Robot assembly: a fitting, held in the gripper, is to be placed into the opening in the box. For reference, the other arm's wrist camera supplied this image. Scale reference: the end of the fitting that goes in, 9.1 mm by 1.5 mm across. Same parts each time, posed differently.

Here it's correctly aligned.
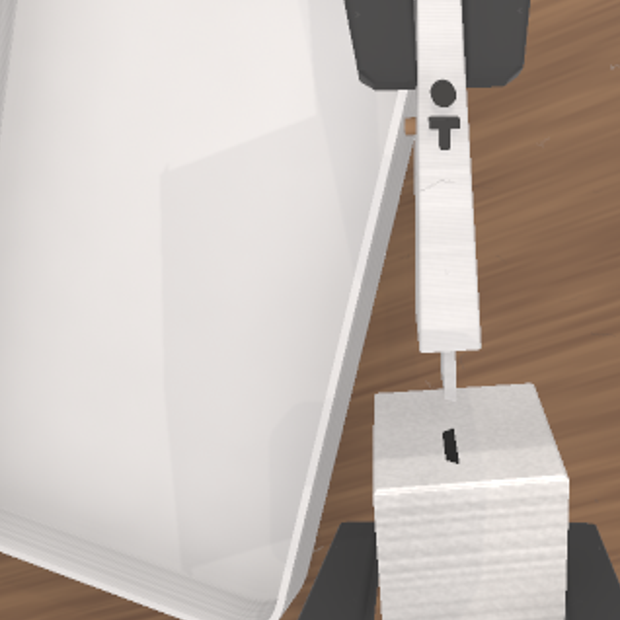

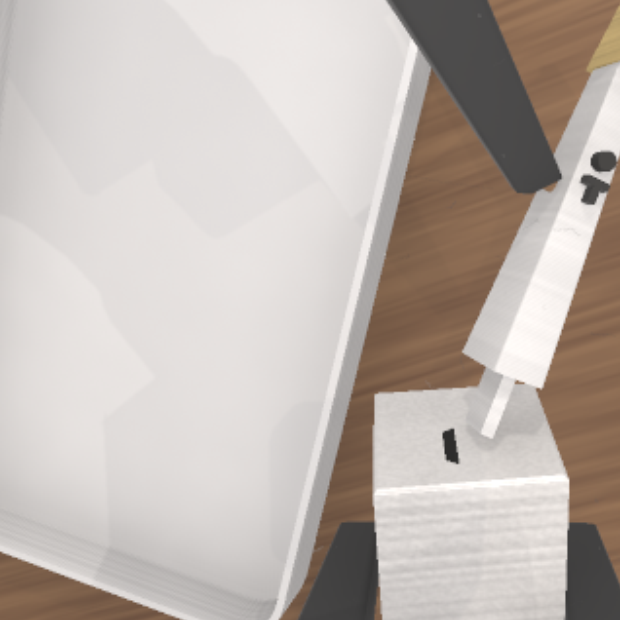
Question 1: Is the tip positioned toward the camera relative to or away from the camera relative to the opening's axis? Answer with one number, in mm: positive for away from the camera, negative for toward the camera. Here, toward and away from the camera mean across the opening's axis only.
0.6
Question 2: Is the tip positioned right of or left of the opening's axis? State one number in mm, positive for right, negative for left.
3.8
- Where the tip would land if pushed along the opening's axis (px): (477,442)

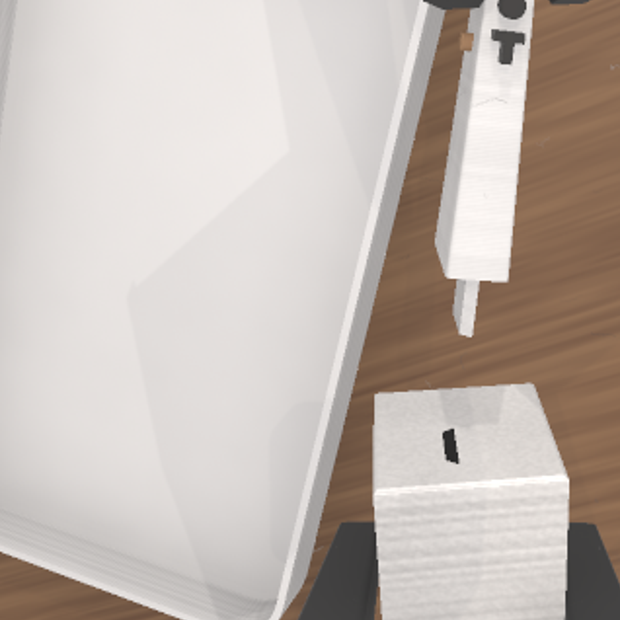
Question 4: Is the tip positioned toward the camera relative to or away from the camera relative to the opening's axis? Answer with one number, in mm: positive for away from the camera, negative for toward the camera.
-0.3
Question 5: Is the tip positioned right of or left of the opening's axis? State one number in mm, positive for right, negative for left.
2.0
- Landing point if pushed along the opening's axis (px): (464,446)

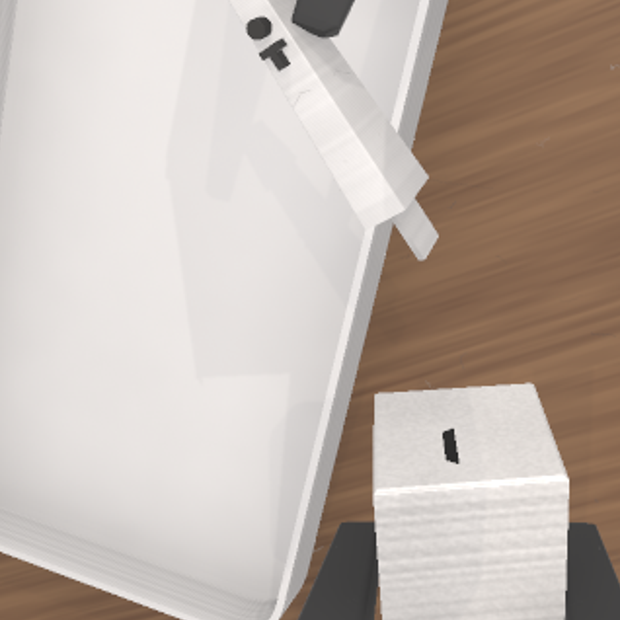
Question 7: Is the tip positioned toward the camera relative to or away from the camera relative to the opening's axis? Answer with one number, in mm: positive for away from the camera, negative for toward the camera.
23.7
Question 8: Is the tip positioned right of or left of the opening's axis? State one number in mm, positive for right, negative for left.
-2.2
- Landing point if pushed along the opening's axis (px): (433,369)

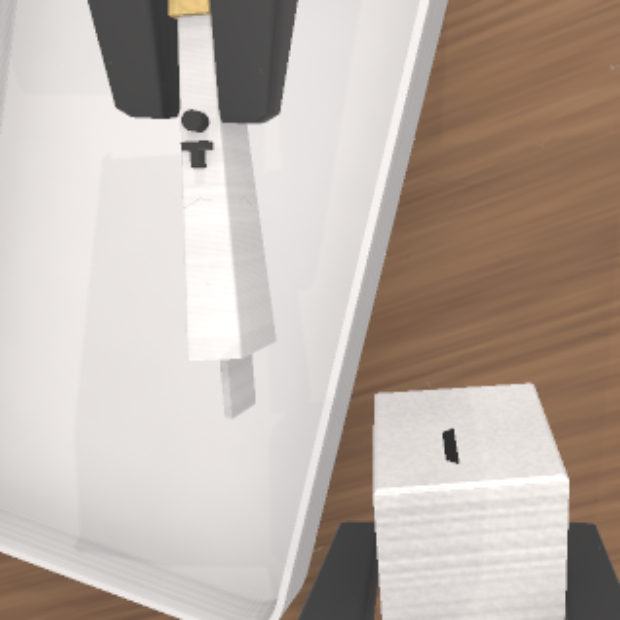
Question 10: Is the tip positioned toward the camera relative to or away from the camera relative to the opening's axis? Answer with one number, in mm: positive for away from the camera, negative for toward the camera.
9.0
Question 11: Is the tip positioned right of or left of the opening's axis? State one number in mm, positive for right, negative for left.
-29.2
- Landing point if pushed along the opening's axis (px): (242,435)

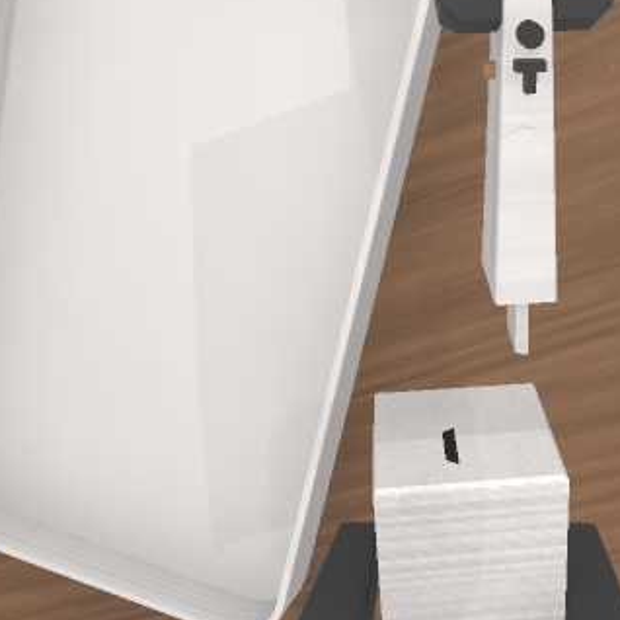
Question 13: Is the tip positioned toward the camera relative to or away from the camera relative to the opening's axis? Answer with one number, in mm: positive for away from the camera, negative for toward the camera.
0.6
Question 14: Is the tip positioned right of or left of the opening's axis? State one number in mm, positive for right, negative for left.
9.4
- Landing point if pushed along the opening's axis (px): (516,442)

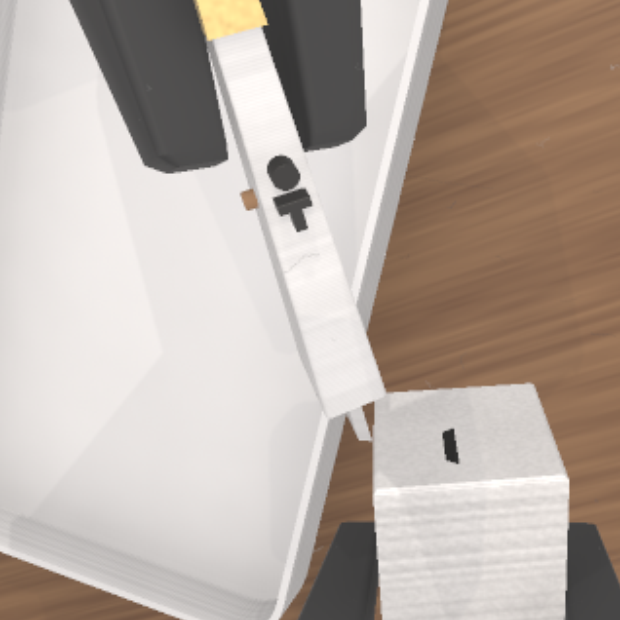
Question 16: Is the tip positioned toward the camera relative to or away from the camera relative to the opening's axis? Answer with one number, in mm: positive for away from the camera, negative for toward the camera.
-3.2
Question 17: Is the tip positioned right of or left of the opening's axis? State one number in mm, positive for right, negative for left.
-12.6
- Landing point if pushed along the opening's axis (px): (360,464)

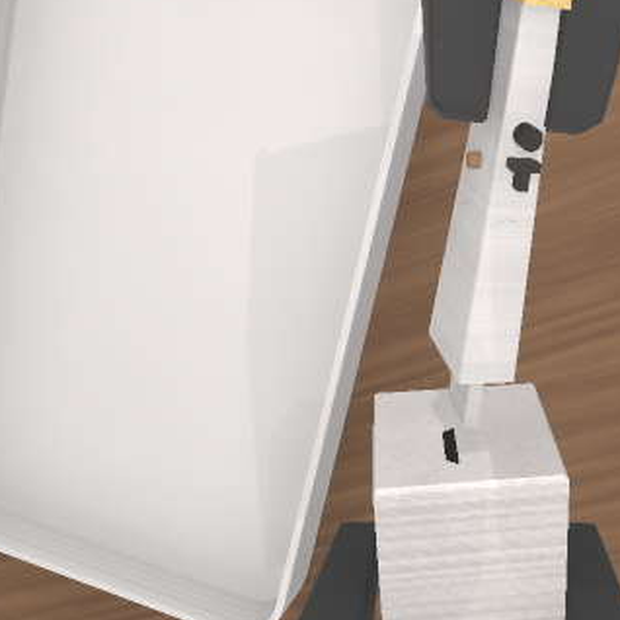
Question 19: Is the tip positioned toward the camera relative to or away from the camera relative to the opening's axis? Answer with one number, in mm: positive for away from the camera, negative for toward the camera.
-0.4
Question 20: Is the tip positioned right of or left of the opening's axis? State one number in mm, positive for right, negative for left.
1.6
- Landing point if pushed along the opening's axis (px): (461,446)
